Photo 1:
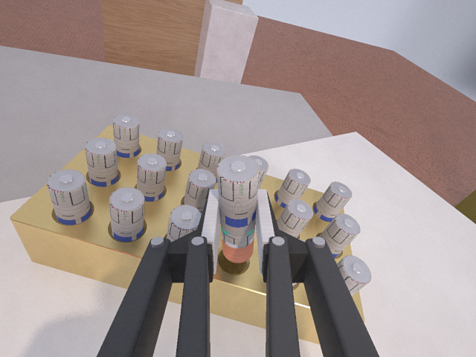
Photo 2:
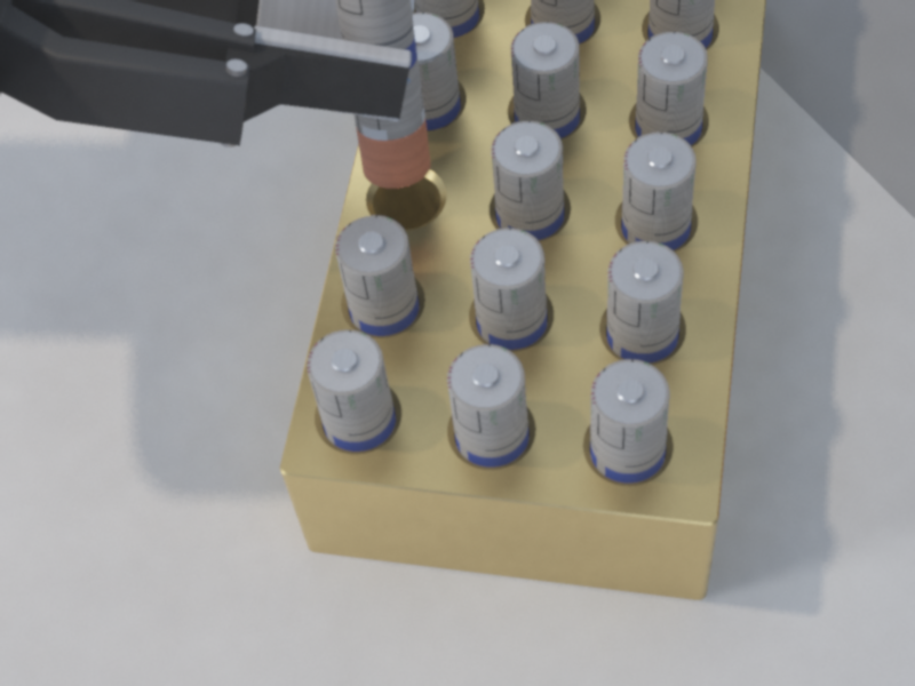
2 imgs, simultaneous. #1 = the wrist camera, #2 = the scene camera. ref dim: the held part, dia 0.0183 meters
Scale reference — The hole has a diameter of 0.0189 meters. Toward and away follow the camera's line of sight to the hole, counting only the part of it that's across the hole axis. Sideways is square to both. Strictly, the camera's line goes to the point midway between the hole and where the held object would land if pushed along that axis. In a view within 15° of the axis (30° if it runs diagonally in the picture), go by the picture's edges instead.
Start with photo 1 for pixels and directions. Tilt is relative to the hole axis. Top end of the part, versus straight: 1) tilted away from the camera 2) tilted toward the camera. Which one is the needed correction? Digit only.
1
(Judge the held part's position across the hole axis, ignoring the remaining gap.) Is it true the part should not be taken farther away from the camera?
No
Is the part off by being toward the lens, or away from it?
Toward the lens, 1 mm.
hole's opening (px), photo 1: (232, 258)
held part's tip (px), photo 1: (238, 249)
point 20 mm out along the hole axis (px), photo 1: (241, 241)
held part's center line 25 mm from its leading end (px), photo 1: (238, 224)
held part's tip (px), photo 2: (396, 167)
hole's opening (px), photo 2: (406, 197)
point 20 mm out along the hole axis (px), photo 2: (398, 152)
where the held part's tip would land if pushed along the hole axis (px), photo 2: (401, 196)
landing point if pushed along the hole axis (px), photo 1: (232, 260)
